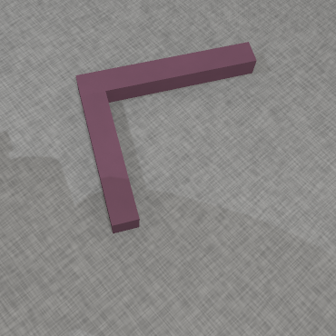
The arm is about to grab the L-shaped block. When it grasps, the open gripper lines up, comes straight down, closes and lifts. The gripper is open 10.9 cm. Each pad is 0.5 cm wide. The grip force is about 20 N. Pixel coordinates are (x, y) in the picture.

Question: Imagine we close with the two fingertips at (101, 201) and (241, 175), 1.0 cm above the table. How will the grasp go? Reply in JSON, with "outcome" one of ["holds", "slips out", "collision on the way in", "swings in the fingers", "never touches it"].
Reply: {"outcome": "swings in the fingers"}
